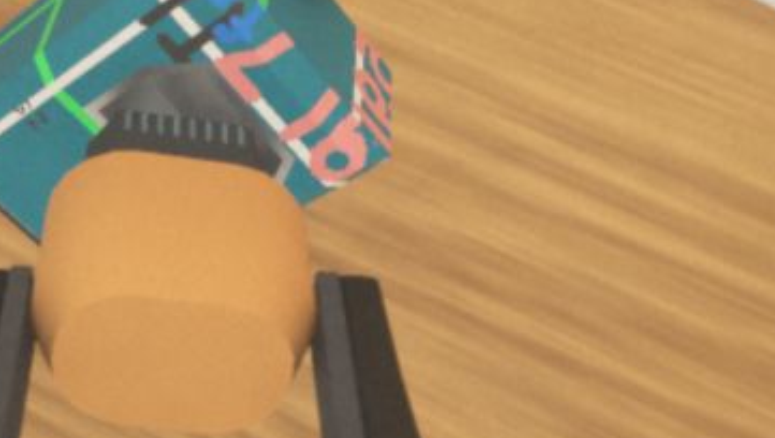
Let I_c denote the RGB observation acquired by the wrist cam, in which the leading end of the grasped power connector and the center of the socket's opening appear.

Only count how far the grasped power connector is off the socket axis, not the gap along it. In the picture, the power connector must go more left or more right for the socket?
More right
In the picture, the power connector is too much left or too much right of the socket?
Too much left
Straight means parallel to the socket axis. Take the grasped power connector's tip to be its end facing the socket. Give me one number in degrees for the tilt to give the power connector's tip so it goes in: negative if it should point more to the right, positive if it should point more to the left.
-6°
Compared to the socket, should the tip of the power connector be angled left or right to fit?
Right.
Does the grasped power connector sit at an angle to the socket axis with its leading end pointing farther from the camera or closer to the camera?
Farther
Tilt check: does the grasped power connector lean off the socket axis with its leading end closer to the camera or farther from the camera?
Farther
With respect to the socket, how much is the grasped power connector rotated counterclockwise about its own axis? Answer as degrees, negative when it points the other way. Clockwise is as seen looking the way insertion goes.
41
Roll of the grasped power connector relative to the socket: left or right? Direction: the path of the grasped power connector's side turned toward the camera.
Left
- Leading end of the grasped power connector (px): [176, 165]
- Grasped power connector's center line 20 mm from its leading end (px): [173, 287]
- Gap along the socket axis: 4 mm
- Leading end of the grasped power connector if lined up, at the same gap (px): [194, 171]
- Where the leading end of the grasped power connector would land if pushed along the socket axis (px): [181, 139]
